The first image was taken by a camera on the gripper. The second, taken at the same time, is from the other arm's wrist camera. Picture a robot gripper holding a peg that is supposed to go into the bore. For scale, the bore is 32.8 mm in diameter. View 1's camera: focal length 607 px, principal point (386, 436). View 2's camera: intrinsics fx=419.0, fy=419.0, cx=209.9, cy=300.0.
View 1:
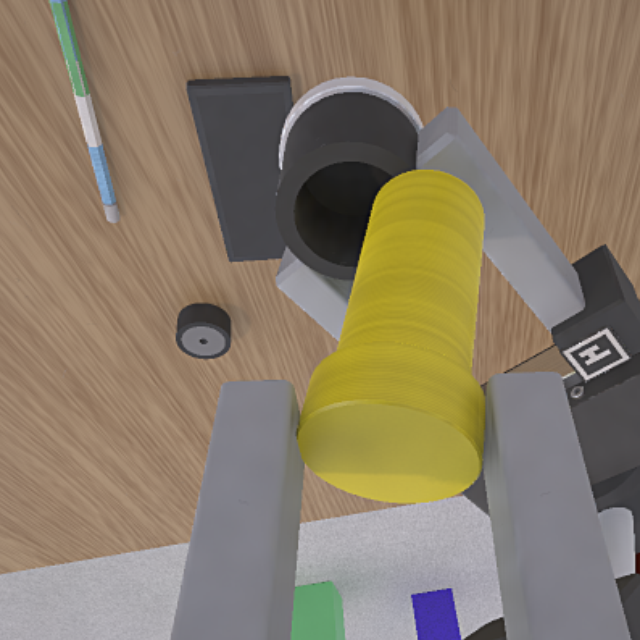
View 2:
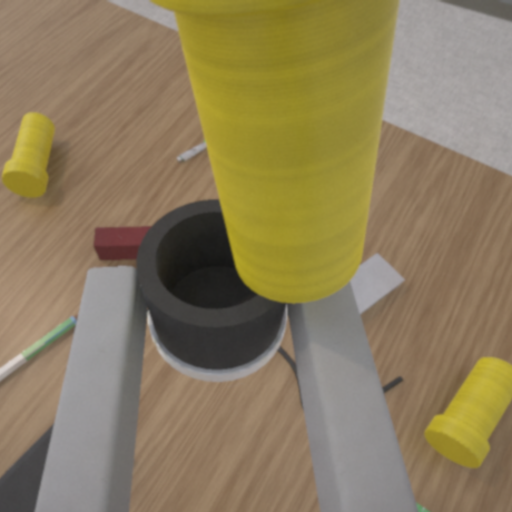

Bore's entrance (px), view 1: (352, 218)
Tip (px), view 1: (427, 221)
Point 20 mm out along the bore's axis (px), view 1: (351, 262)
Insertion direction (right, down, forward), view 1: [-0.02, -0.79, 0.61]
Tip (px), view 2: (296, 250)
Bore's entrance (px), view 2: (215, 256)
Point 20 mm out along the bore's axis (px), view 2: (213, 204)
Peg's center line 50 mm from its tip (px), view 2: (284, 19)
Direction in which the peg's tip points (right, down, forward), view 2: [0.20, 0.55, 0.81]
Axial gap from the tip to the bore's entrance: 12.1 mm
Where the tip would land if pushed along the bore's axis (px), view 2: (289, 279)
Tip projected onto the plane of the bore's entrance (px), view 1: (425, 195)
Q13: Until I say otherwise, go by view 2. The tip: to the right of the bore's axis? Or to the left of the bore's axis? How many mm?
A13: Right, 20.2 mm
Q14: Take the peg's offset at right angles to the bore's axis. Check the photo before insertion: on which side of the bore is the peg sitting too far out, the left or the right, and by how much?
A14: The right, 20.2 mm
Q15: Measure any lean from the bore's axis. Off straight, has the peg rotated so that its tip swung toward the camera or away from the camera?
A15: Toward the camera
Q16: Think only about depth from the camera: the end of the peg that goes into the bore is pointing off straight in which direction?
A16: Toward the camera
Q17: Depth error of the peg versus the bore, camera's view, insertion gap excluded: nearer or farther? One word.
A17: nearer
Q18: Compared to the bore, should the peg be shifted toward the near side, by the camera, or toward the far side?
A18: Toward the far side, 5.4 mm.
